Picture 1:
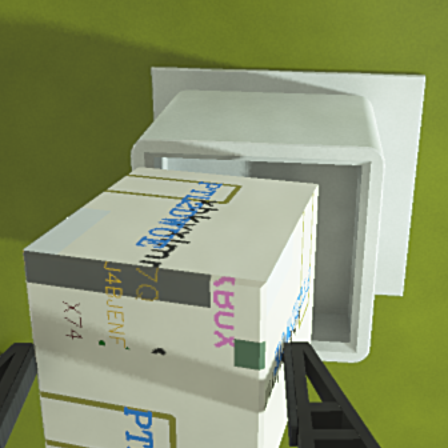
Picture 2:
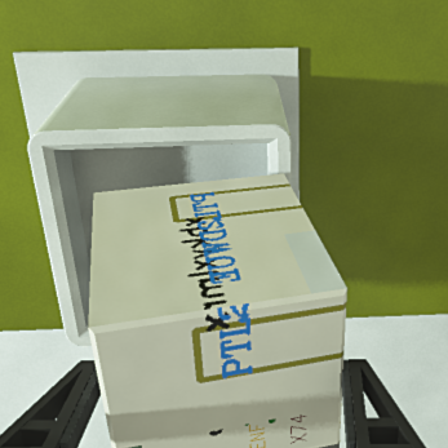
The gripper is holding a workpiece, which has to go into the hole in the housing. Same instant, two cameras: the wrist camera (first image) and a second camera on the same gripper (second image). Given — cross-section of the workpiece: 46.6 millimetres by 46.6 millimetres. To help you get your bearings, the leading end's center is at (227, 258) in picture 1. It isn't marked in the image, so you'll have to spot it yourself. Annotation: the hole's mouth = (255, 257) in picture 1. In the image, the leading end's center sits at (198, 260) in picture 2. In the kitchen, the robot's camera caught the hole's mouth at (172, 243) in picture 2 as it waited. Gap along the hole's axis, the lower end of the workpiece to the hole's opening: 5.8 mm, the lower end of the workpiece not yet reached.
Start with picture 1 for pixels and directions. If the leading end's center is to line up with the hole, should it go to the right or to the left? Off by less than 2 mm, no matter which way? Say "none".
right
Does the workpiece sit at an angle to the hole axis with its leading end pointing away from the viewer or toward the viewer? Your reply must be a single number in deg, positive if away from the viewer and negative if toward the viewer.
0.6
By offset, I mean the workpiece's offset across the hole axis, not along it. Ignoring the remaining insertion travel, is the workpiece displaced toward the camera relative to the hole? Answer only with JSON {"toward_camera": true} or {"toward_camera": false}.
{"toward_camera": true}
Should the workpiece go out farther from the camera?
Yes
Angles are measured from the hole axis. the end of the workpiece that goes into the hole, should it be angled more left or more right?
left
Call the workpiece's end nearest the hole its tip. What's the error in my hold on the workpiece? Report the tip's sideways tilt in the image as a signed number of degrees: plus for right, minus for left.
9.1°
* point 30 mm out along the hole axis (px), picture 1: (242, 318)
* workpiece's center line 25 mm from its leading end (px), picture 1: (195, 303)
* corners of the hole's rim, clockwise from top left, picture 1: (151, 159), (362, 168), (349, 346), (162, 335)
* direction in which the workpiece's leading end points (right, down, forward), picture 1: [0.24, -0.34, 0.91]
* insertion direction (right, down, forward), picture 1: [0.09, -0.39, 0.92]
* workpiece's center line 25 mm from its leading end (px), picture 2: (211, 316)
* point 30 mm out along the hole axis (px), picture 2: (162, 304)
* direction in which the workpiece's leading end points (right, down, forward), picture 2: [-0.28, -0.47, 0.84]
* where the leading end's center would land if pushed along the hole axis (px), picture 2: (199, 249)
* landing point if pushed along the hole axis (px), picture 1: (229, 248)
